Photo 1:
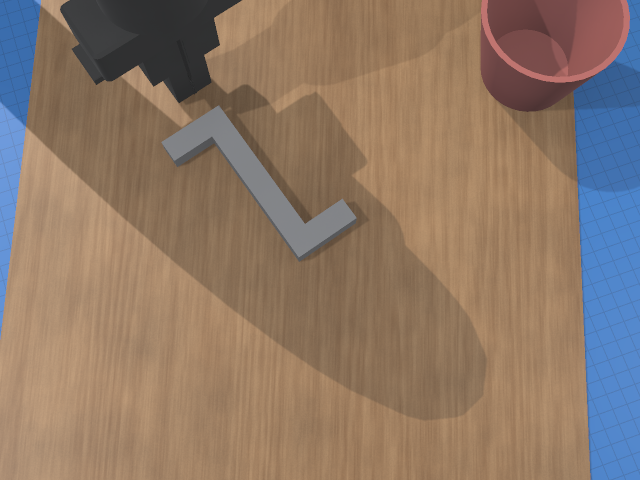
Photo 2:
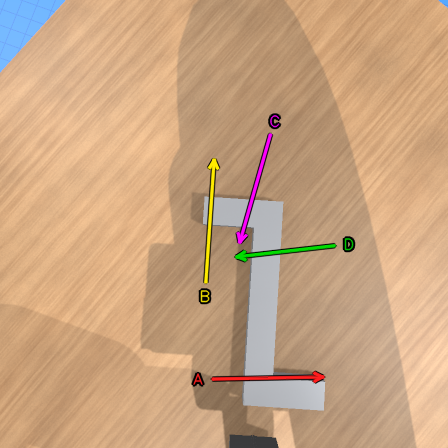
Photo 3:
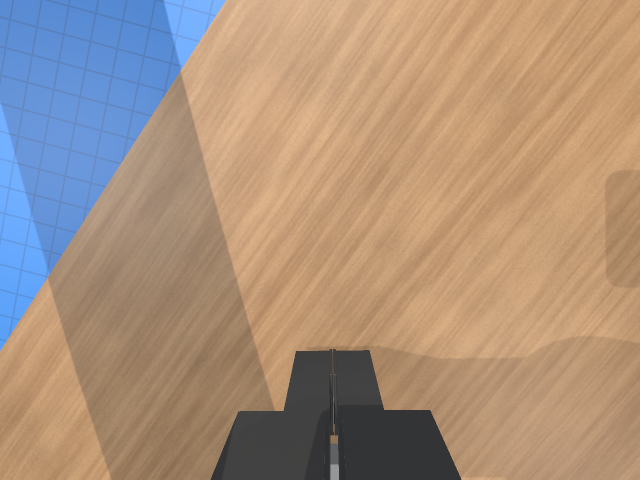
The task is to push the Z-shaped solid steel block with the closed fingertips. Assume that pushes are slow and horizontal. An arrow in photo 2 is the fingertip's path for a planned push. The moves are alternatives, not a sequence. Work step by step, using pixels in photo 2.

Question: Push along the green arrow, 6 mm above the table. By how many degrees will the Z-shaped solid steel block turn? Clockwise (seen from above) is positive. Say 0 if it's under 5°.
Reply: Center of mass: (262, 300)
Path: (334, 245) to (237, 256)
Looking along the push, its line passes 26 mm right of the center of mass.
Pushing on the right turns it counterclockwise.
Answer: -31

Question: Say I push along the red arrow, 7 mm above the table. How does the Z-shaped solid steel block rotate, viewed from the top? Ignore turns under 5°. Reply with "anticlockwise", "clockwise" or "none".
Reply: Center of mass: (262, 300)
Path: (212, 379) to (322, 376)
Looking along the push, its line passes 42 mm right of the center of mass.
Pushing on the right turns it counterclockwise.
Answer: anticlockwise
